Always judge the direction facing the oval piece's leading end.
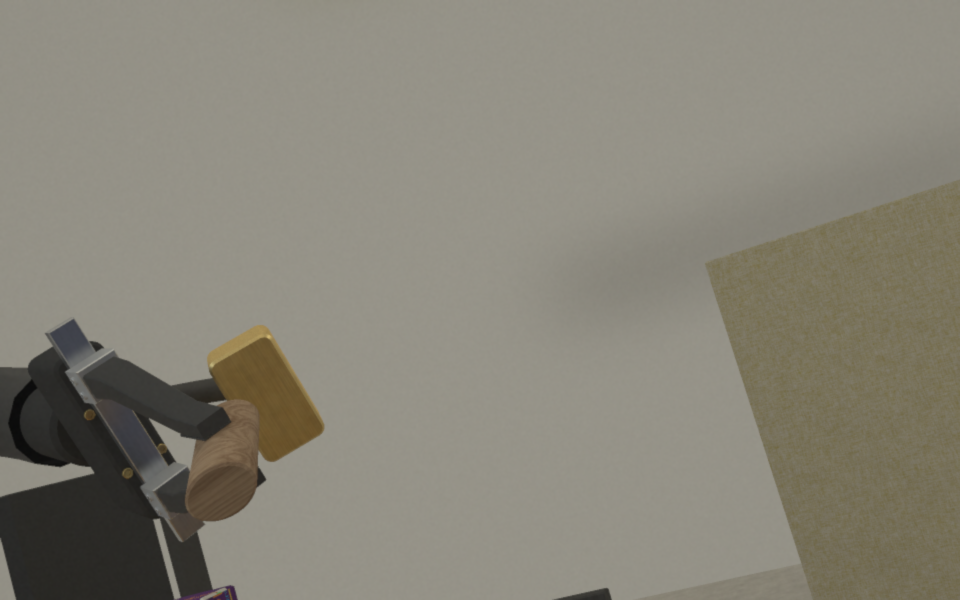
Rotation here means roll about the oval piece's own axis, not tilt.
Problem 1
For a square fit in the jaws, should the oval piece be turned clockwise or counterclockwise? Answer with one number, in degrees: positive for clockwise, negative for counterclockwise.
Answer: 7
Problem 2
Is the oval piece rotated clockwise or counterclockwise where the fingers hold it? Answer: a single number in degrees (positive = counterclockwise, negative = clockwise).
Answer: 7
